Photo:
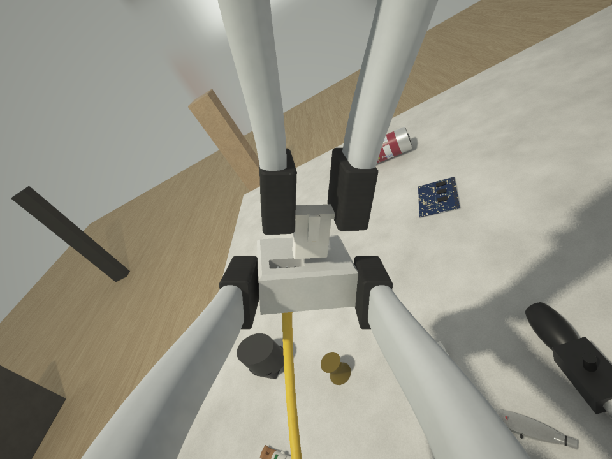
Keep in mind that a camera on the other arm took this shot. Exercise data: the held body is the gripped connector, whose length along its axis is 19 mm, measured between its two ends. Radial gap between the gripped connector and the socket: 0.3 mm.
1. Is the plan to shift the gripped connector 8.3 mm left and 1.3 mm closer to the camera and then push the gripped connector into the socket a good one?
Not yet. Swing the gripped connector's rear end 8.0° farther from the camera, pivoting on its tip. Then make that move, and push it straight in.

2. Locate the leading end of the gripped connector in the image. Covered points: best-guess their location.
[309, 253]

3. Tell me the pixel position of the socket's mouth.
[286, 263]

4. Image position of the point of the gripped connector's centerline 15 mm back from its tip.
[312, 218]

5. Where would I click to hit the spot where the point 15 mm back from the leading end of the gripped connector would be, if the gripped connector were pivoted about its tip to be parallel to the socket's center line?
[310, 215]

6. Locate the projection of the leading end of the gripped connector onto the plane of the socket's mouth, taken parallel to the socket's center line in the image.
[309, 261]
